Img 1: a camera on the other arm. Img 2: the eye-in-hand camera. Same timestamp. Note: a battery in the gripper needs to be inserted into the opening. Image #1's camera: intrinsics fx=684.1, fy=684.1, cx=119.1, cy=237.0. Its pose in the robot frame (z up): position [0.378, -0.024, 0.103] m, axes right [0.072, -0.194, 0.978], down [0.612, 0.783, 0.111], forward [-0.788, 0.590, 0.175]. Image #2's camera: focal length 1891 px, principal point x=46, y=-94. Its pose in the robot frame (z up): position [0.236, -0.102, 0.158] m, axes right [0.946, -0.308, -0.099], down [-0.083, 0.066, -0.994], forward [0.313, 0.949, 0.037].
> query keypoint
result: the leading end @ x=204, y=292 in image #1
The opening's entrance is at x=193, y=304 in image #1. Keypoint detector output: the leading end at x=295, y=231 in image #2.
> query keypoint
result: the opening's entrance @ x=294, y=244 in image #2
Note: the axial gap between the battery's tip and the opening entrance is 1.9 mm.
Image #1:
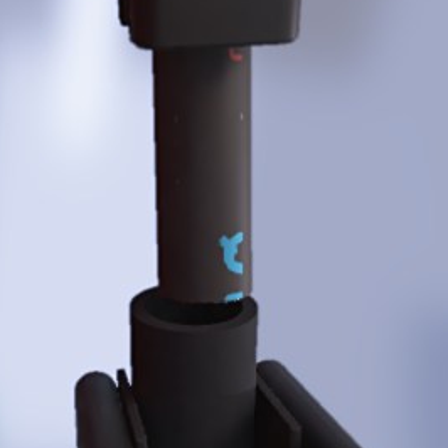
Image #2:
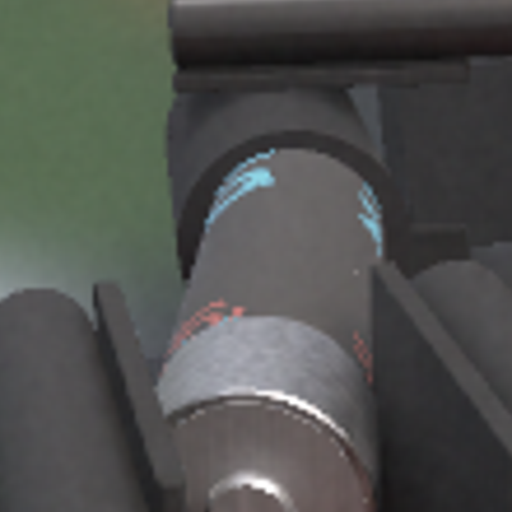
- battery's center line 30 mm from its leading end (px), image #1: x=201, y=91
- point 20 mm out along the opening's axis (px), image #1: x=194, y=176
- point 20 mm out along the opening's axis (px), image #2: x=321, y=332
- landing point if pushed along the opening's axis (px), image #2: x=293, y=224
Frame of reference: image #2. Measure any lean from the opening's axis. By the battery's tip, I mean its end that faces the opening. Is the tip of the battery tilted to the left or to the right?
The tip is tilted to the right.
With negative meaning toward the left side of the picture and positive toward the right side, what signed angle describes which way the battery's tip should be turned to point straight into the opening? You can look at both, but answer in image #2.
-8°
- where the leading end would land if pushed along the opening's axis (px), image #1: x=204, y=304
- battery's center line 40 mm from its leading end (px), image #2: x=262, y=436
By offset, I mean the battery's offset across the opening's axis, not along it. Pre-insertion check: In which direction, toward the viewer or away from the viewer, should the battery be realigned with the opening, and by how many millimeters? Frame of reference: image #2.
Away from the viewer, 2 mm
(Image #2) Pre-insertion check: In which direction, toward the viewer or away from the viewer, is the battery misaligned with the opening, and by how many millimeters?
Toward the viewer, 2 mm
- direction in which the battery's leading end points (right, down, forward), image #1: [0.03, 0.99, 0.15]
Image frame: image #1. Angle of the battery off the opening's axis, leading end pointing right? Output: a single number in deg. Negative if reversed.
2
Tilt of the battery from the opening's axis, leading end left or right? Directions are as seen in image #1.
right
